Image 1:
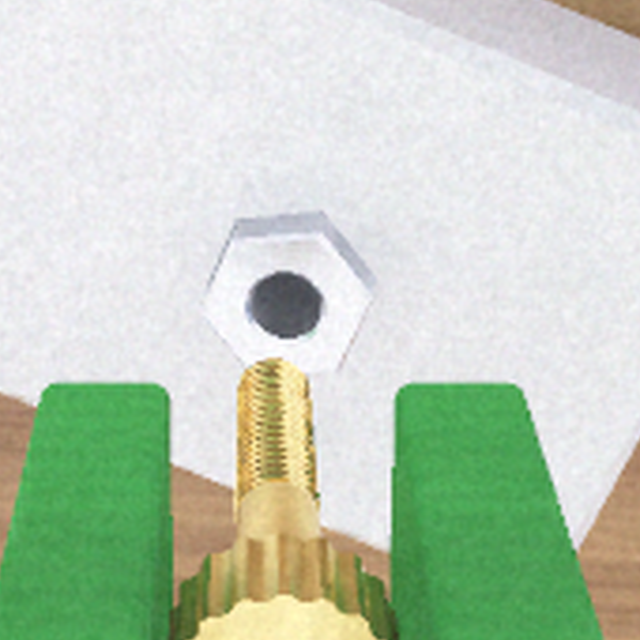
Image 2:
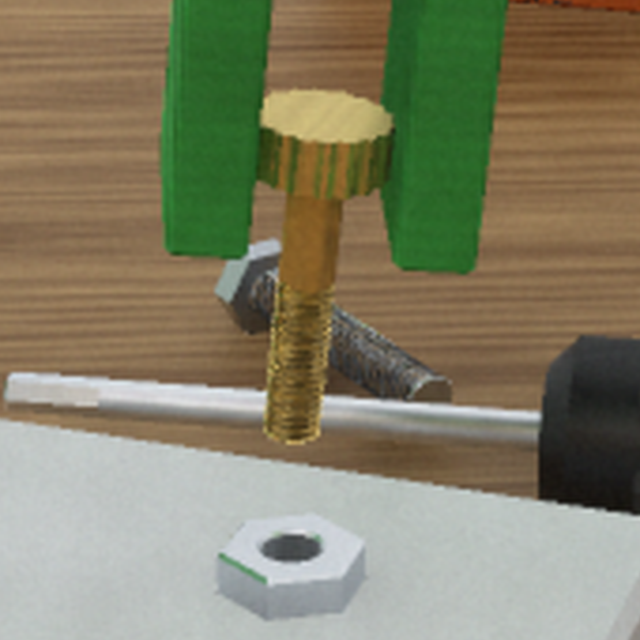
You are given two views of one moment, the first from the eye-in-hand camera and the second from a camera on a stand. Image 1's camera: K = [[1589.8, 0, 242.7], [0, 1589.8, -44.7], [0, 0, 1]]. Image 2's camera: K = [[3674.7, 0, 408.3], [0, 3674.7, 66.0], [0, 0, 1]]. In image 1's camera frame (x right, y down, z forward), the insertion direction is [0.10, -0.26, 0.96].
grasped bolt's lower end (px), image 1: x=273, y=388
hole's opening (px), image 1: x=285, y=308
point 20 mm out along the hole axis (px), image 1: x=261, y=463
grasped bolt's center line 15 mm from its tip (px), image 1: x=278, y=525
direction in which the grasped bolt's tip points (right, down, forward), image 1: [0.00, -0.26, 0.97]
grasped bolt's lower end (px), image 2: x=290, y=432
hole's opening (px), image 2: x=291, y=545
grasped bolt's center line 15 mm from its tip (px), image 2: x=307, y=271
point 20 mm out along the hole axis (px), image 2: x=290, y=336
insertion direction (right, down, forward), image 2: [0.00, 0.93, 0.36]
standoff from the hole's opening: 11.0 mm
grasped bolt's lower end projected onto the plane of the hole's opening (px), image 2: x=291, y=546
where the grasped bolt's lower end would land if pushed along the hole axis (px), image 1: x=285, y=310

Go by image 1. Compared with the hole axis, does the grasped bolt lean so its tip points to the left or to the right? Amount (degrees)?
6 deg left

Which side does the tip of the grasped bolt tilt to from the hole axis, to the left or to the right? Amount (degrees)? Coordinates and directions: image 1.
6 deg left

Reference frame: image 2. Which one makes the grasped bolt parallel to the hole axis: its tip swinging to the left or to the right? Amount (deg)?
6 deg right

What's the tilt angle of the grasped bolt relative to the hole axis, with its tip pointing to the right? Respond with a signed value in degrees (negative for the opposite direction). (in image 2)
-6
